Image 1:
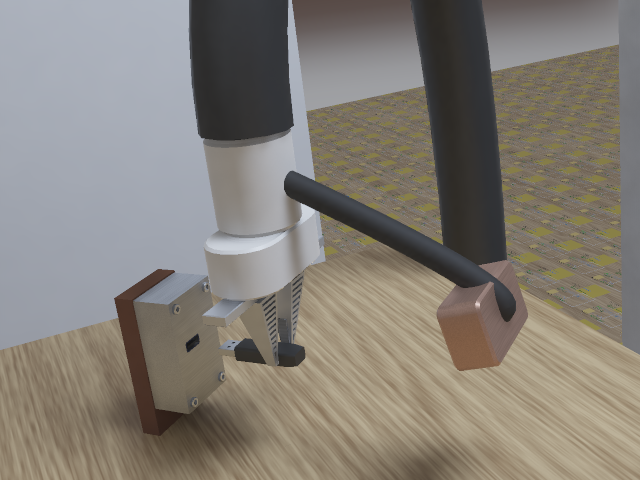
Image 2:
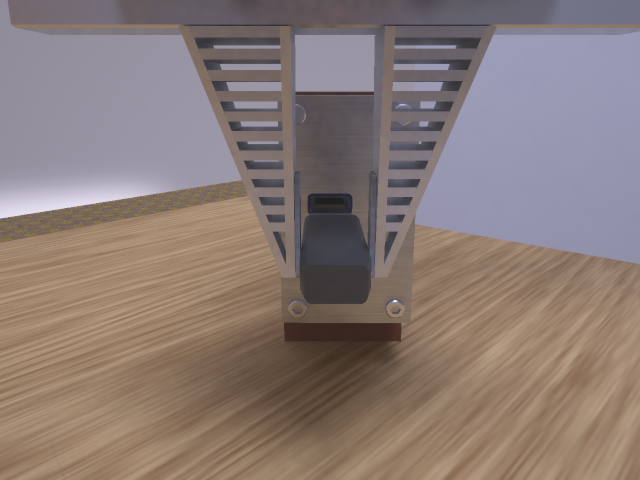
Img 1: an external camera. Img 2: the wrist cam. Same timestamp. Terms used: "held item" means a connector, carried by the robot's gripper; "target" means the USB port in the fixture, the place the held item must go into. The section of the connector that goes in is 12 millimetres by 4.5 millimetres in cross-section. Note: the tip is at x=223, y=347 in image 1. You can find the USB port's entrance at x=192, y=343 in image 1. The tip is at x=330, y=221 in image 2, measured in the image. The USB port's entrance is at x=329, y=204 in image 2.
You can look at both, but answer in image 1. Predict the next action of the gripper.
It's lined up and straight, so push it straight in.
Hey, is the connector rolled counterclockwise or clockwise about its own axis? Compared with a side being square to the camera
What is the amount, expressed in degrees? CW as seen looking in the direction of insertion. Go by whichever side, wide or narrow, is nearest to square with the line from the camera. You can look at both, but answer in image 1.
Counterclockwise, 30.9 degrees
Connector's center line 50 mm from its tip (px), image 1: x=296, y=356
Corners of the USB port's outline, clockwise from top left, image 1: x=186, y=343, x=197, y=334, x=199, y=342, x=187, y=351
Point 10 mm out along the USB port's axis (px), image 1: x=206, y=344
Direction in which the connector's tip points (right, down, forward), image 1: [-0.89, -0.05, 0.45]
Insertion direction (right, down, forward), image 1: [-0.89, -0.05, 0.45]
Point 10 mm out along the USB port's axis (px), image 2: x=330, y=210
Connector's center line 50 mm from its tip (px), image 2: x=335, y=280
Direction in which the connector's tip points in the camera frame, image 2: [0.00, -0.26, 0.96]
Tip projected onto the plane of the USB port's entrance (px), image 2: x=329, y=204
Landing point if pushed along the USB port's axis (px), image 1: x=192, y=343
